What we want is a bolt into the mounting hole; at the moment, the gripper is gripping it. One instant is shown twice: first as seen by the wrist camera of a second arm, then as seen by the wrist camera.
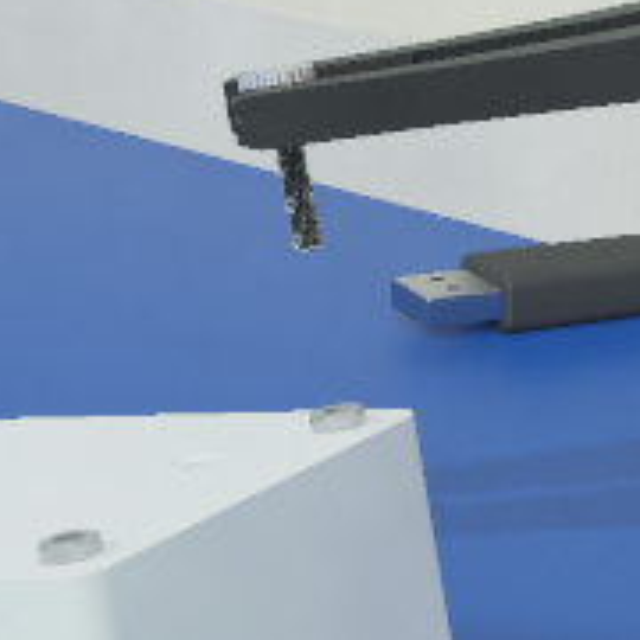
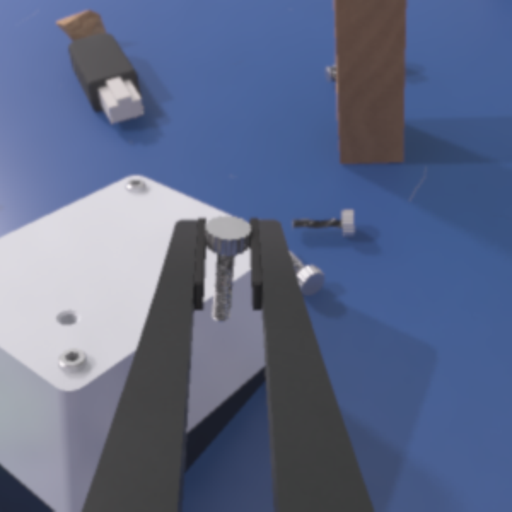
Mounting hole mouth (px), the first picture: x=197, y=460
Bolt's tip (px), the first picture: x=308, y=249
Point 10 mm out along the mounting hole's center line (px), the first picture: x=176, y=344
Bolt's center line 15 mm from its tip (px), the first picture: x=278, y=89
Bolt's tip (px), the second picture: x=221, y=316
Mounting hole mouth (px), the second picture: x=68, y=317
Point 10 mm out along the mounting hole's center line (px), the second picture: x=66, y=271
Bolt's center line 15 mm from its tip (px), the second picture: x=227, y=236
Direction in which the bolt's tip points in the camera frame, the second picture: [-0.07, 0.93, 0.37]
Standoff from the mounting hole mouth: 11.7 mm
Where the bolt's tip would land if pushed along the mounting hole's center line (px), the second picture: x=218, y=373
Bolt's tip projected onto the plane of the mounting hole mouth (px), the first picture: x=329, y=371
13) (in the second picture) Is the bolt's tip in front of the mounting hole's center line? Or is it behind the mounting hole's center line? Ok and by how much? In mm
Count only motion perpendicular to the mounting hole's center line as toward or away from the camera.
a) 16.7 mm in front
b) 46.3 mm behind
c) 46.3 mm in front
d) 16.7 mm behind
a
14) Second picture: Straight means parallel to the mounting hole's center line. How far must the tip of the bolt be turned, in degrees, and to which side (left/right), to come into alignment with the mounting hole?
2 degrees, right
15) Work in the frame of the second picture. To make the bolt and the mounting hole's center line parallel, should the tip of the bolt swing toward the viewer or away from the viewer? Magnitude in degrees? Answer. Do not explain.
0 degrees
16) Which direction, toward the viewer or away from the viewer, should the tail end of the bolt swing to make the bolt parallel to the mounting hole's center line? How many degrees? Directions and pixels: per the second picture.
0 degrees
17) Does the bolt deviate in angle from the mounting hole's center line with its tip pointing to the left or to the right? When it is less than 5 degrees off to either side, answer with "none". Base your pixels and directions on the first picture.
none
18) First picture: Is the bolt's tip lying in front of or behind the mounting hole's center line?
Behind
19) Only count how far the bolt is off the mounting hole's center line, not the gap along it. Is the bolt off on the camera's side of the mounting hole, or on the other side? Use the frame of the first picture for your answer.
the other side
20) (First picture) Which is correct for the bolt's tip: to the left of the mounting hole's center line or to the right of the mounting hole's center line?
Right
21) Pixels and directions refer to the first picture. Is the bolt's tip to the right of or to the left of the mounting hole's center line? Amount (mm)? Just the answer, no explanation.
Right, 12.7 mm
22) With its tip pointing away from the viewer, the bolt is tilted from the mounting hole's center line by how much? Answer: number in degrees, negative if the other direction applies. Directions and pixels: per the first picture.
-2
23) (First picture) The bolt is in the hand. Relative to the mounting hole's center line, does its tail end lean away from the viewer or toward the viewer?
Away
